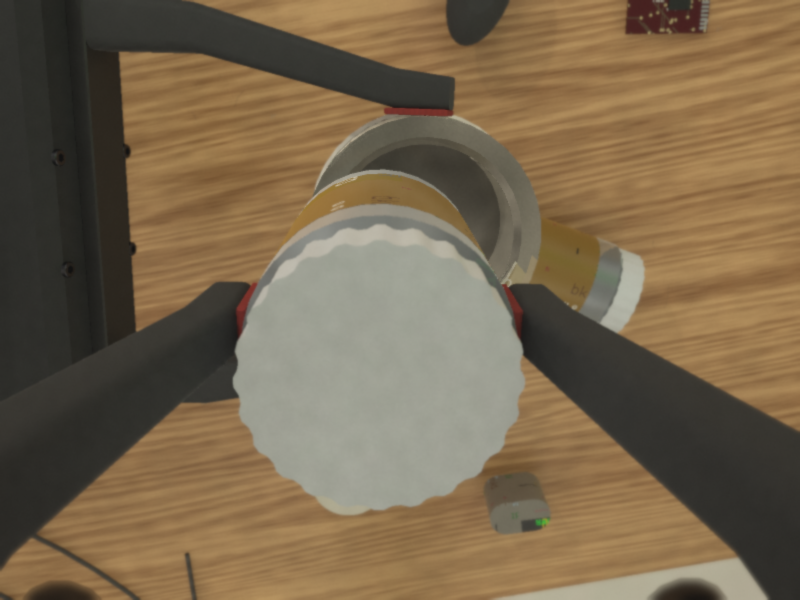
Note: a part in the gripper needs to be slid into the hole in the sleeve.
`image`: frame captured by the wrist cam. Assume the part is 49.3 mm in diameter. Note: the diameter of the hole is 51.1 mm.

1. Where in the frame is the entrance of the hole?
(424, 237)
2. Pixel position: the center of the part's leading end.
(380, 262)
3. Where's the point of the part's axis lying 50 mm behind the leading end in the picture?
(380, 322)
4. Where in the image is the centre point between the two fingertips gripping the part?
(380, 306)
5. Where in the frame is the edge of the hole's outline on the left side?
(333, 237)
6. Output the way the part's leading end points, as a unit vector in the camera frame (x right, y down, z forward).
[-0.02, -0.29, 0.96]
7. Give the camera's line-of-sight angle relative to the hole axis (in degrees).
11 degrees
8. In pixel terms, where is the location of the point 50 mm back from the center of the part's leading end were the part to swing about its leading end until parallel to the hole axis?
(380, 314)
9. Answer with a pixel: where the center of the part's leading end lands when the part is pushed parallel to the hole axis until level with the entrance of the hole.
(380, 252)
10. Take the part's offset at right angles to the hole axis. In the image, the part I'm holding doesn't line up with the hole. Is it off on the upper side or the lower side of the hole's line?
lower
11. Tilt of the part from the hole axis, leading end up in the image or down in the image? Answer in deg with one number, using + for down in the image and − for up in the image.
-2
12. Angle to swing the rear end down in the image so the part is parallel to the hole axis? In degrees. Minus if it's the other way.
-2
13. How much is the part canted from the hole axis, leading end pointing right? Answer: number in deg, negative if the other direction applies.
0
